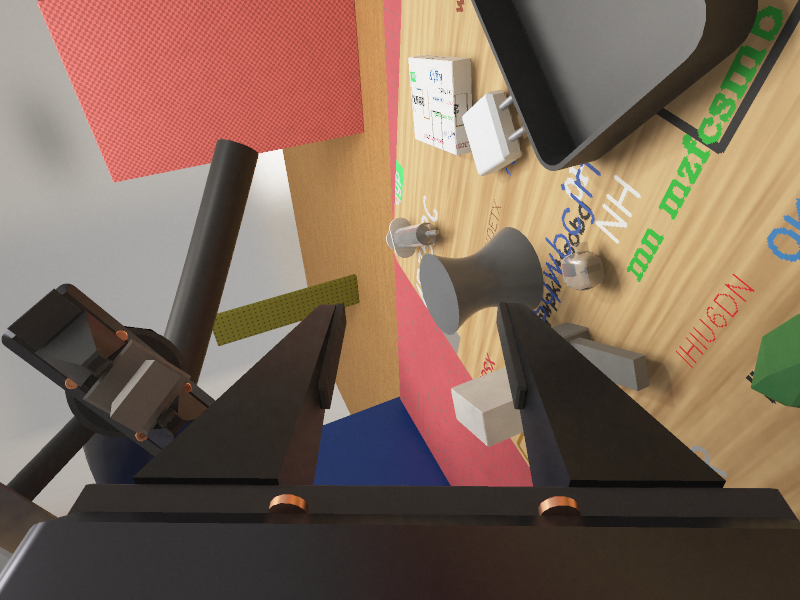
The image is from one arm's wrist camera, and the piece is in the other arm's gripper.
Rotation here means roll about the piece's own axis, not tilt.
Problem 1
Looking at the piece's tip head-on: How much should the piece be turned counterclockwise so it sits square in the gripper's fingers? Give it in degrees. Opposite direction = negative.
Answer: -7
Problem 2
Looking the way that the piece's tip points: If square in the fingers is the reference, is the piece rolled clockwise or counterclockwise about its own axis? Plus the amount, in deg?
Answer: clockwise, 7°
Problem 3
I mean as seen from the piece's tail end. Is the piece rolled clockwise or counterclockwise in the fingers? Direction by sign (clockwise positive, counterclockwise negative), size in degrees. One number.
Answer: +7
